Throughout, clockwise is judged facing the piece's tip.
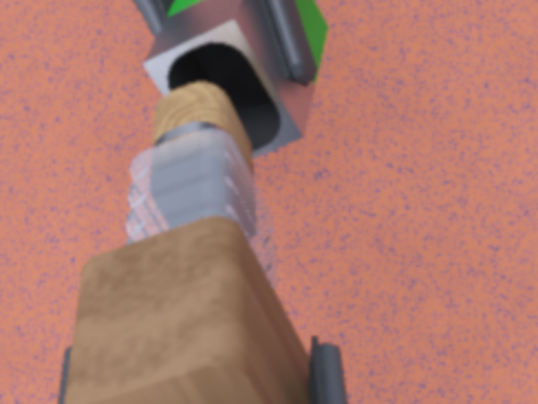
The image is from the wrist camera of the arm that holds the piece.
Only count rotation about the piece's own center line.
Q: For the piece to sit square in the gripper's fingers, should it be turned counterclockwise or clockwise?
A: counterclockwise

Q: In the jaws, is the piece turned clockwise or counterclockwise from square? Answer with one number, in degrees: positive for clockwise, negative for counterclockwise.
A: 24
